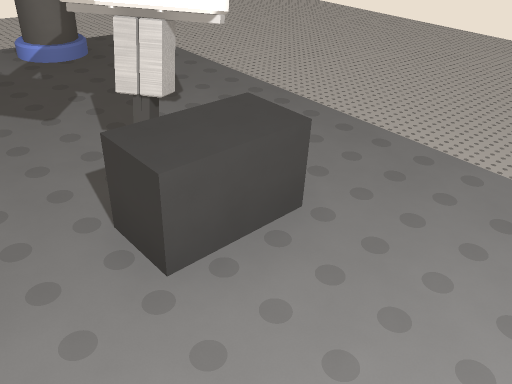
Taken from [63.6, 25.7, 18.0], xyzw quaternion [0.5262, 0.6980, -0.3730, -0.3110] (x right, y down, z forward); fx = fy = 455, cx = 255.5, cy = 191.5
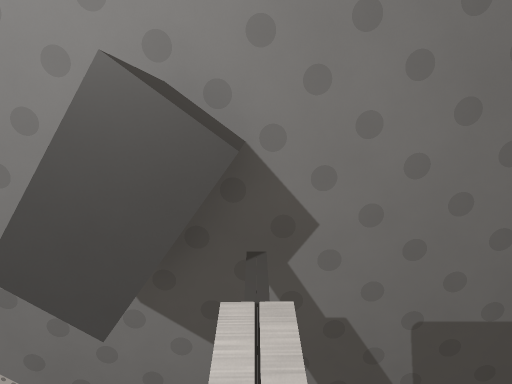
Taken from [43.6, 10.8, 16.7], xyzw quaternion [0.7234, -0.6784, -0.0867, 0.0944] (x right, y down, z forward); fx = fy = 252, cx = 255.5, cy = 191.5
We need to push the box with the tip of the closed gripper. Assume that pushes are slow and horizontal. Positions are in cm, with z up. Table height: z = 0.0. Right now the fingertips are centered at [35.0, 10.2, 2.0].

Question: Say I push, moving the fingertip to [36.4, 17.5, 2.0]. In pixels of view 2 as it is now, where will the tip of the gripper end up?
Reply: [142, 236]

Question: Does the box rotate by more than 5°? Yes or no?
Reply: Yes

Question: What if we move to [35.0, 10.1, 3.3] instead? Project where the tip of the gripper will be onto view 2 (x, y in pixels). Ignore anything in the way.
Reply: [258, 273]

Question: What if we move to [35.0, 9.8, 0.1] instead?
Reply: [261, 248]

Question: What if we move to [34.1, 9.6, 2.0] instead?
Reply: [264, 275]

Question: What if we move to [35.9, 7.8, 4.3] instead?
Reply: [299, 272]
